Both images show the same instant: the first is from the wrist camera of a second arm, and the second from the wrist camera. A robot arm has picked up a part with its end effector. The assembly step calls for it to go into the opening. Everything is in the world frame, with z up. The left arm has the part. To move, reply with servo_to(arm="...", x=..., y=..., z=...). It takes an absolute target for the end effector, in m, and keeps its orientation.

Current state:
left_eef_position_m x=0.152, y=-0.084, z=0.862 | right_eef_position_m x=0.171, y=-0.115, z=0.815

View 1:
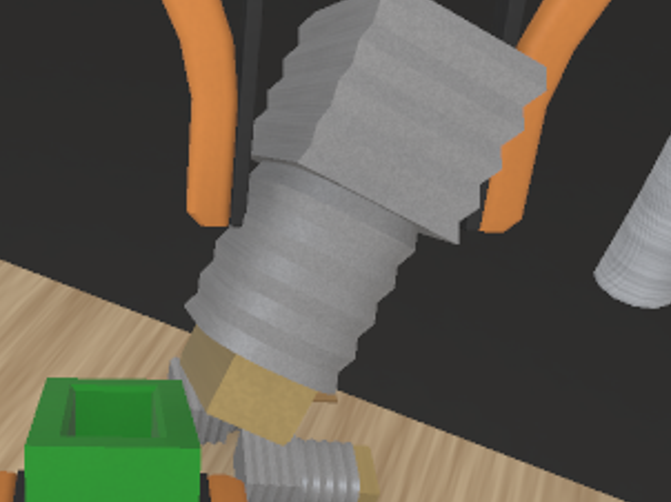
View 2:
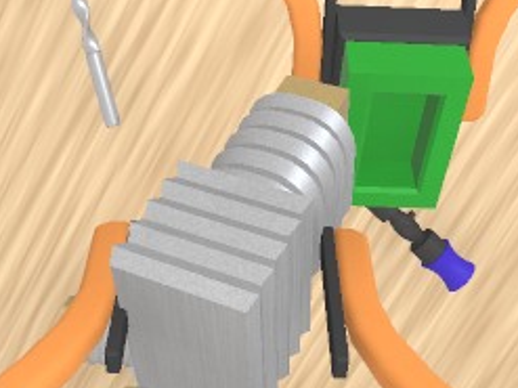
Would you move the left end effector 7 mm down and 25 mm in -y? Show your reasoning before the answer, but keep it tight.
Now at x=0.152, y=-0.084, z=0.862
Move by x=0.000, y=-0.025, z=-0.007
x: 0.152 + 0.000 = 0.152
y: -0.084 - 0.025 = -0.109
z: 0.862 - 0.007 = 0.855
Answer: servo_to(arm="left", x=0.152, y=-0.109, z=0.855)
